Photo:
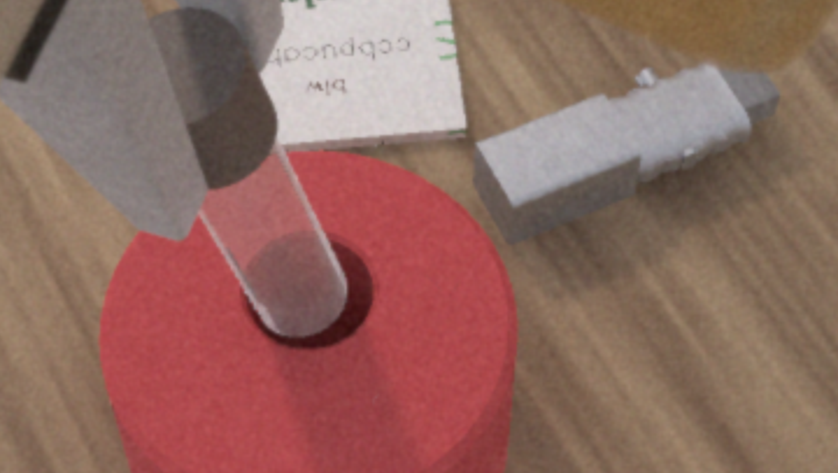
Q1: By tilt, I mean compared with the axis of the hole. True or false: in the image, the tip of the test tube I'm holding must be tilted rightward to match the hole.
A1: False
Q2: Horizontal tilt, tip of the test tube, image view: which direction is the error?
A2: Right
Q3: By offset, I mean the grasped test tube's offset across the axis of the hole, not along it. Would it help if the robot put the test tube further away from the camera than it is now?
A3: Yes
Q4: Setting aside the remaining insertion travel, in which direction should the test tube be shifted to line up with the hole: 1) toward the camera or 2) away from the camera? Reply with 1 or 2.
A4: 2
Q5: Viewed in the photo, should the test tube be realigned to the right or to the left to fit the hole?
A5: Right
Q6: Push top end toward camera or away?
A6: away
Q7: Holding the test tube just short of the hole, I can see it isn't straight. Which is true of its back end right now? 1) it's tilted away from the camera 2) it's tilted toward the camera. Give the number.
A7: 2
